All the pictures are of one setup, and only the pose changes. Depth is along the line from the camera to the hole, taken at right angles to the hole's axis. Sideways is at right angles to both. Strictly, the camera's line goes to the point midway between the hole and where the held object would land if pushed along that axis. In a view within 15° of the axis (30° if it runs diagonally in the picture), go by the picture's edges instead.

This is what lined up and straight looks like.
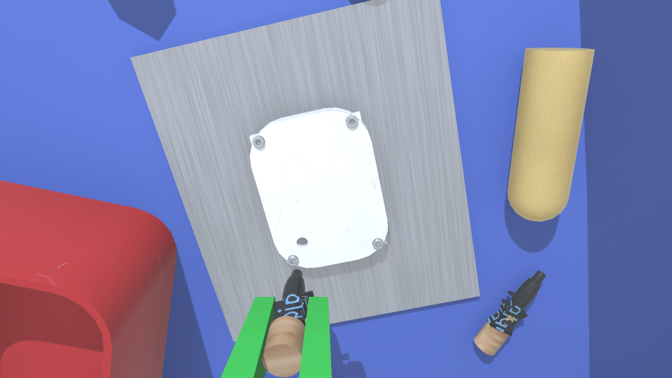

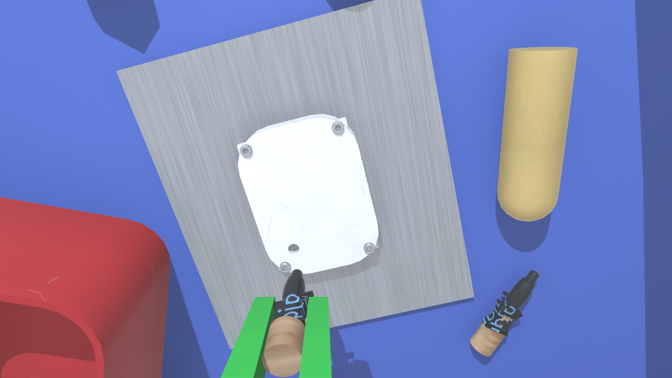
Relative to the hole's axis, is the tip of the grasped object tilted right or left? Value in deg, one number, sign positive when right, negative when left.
0
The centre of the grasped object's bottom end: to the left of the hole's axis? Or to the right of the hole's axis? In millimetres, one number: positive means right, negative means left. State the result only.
+2.9
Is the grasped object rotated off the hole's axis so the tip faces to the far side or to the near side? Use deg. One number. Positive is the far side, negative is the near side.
0
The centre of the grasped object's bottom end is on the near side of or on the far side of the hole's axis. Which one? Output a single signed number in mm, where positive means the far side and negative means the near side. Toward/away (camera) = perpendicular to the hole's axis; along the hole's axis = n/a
-3.3
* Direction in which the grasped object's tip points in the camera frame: [0.00, -0.33, 0.94]

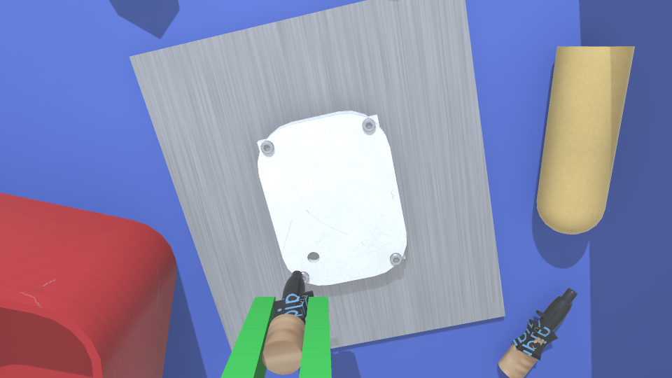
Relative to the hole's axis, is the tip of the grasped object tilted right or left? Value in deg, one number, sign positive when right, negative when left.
0
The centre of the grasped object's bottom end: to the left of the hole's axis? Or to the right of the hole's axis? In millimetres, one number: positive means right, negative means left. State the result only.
-4.8
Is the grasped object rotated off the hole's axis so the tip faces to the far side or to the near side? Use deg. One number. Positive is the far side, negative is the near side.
0
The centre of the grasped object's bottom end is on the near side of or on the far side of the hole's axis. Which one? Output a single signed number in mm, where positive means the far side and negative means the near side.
+3.1
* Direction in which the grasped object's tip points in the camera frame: [0.00, -0.30, 0.95]

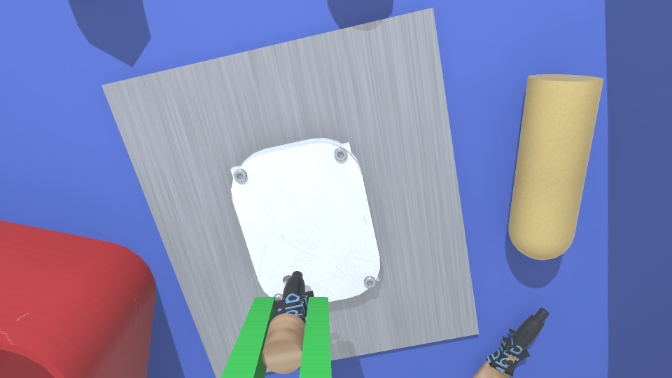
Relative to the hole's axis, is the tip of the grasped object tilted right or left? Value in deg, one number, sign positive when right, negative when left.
+1
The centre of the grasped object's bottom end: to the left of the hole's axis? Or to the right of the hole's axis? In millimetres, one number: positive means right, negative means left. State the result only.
+2.7
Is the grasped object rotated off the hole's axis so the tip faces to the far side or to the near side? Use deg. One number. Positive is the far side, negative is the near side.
+3
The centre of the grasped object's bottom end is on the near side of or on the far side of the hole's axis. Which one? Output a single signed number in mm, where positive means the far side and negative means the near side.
-7.8
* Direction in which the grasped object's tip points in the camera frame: [0.00, -0.29, 0.96]

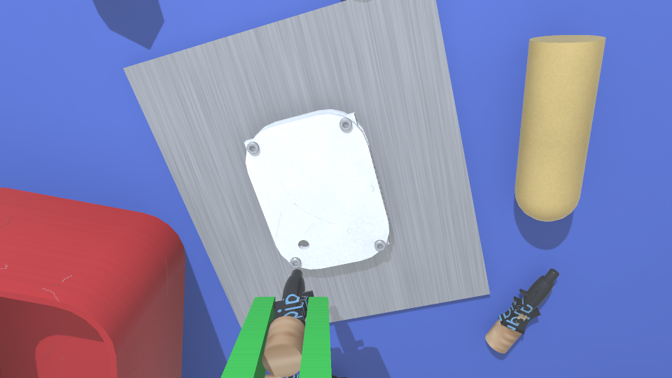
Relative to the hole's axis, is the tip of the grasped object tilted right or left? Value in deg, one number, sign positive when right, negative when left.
-3
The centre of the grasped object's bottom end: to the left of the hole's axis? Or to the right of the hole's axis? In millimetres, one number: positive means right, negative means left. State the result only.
+0.4
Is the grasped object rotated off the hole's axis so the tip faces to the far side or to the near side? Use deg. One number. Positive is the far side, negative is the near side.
+5
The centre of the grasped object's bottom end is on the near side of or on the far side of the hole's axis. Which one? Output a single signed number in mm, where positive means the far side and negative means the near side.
-2.4
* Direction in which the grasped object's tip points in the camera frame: [0.00, -0.33, 0.94]

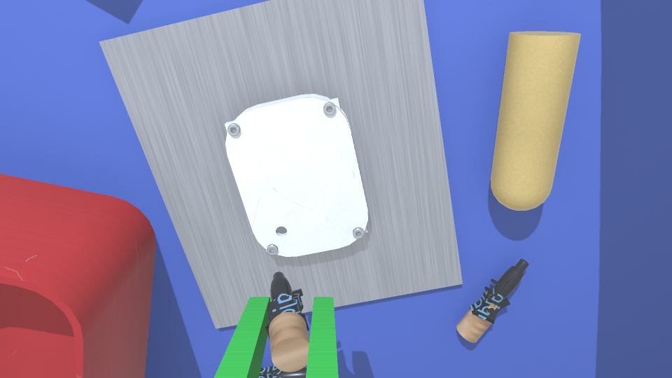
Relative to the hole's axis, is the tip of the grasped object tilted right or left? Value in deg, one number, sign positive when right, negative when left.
-10
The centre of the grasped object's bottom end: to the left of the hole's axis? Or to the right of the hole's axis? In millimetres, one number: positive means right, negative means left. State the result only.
+2.7
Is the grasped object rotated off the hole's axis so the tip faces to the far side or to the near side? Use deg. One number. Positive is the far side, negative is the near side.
+9
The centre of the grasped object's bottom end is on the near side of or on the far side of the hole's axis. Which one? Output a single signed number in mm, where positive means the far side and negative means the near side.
+4.5
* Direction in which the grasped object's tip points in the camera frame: [-0.21, -0.27, 0.94]

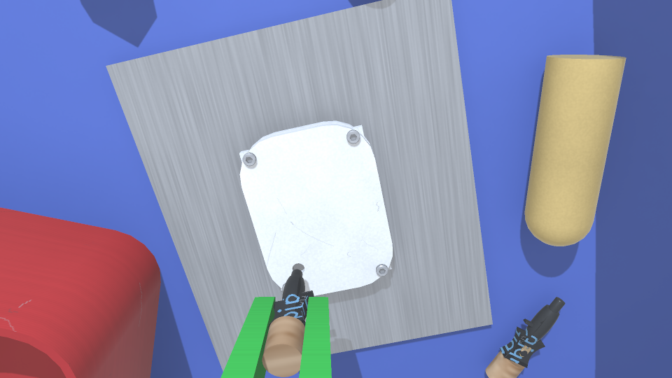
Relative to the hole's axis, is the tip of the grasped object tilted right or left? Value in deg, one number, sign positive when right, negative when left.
0
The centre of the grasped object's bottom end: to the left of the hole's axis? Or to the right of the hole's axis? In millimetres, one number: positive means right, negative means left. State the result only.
-0.2
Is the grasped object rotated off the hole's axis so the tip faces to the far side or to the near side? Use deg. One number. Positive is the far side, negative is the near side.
0
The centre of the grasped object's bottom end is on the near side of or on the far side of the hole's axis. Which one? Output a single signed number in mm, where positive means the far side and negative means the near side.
-1.4
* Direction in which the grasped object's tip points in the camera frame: [0.00, -0.33, 0.94]

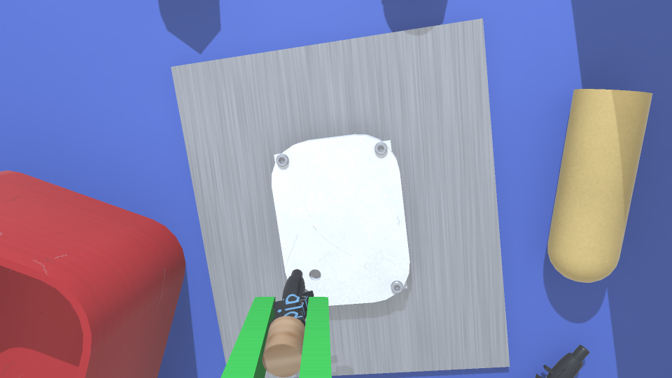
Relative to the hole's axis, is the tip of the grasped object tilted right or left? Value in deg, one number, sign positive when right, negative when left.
-10
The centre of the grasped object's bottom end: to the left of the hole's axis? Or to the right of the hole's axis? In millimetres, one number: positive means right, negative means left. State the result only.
-5.9
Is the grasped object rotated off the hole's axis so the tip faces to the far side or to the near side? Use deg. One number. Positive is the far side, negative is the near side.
-6
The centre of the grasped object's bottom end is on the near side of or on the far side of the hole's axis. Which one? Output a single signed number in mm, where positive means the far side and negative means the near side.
-1.4
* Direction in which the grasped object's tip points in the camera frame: [0.00, -0.33, 0.94]
